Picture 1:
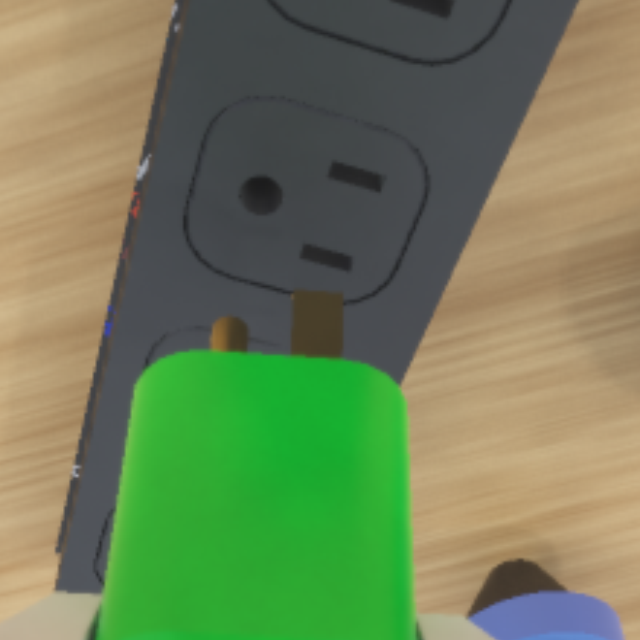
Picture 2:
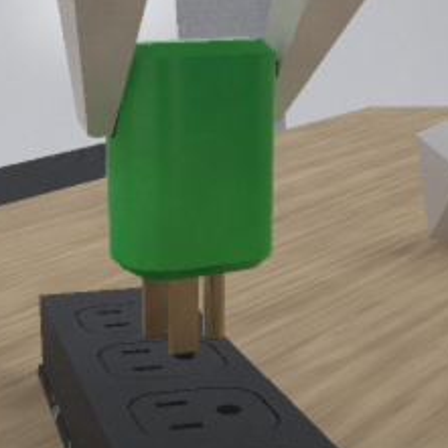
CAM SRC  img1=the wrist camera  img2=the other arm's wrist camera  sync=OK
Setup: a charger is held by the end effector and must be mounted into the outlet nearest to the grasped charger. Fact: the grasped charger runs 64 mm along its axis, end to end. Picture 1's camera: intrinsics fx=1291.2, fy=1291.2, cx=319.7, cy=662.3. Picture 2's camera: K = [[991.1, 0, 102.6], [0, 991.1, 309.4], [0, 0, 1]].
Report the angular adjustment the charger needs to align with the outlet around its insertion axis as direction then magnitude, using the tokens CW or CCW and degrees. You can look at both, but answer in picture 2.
CW 13

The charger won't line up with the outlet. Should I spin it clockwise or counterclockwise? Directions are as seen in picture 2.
Spin it 13° clockwise.

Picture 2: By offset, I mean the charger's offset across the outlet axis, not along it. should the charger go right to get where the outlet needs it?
yes

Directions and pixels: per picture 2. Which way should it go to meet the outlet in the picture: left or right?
Right

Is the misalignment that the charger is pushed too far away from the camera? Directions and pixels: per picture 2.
Yes

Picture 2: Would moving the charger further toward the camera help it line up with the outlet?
Yes
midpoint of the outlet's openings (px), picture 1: (304, 208)
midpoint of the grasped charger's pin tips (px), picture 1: (275, 331)
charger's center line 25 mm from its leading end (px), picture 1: (268, 464)
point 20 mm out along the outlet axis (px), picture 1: (300, 303)
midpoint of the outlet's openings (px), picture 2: (202, 412)
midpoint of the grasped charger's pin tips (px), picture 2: (190, 341)
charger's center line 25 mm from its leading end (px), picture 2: (190, 229)
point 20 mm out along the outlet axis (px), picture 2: (202, 322)
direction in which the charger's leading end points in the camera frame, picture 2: [0.03, 0.96, 0.28]
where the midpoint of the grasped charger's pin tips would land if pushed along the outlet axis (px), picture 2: (190, 394)
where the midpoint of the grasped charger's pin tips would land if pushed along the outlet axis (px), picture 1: (278, 273)
